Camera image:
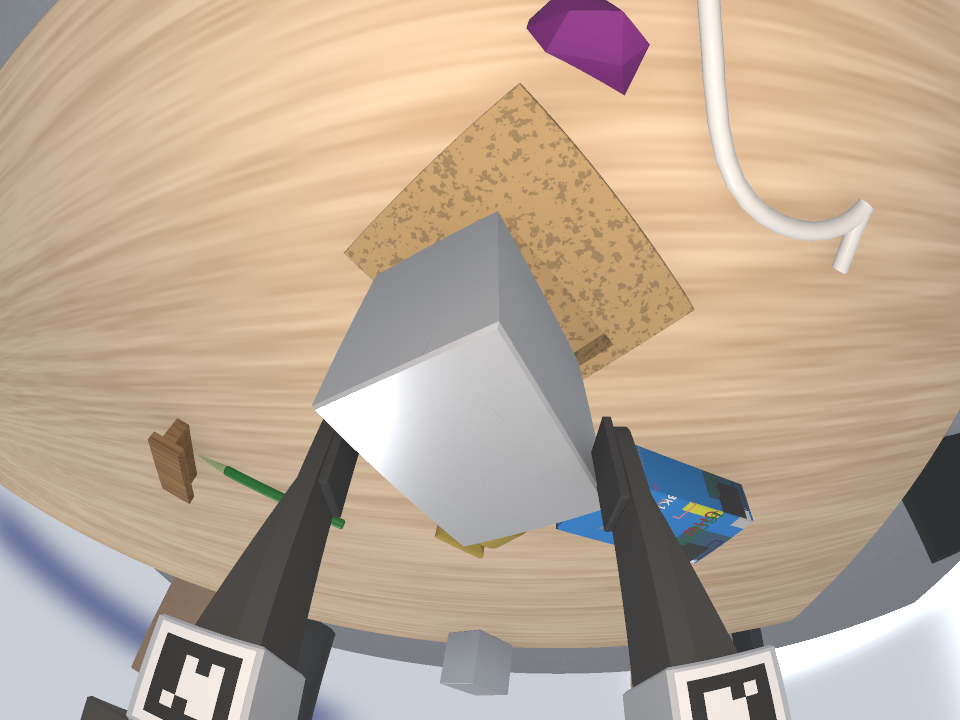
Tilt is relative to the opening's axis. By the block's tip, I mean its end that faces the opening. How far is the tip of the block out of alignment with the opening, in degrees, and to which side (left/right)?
5.1 degrees, left
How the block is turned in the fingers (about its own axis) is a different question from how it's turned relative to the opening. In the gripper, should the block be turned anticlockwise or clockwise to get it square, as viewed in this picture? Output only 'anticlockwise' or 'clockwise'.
clockwise
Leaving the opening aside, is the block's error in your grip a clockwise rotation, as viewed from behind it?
No
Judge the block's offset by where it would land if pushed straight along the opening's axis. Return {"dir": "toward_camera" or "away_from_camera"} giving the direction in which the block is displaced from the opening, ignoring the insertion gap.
{"dir": "toward_camera"}
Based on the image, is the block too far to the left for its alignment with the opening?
Yes
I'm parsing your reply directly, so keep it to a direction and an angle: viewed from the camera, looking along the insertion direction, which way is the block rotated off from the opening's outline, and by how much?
clockwise 14.3°
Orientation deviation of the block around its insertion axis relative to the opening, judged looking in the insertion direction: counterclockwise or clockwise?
clockwise
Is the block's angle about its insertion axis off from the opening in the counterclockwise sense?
No.
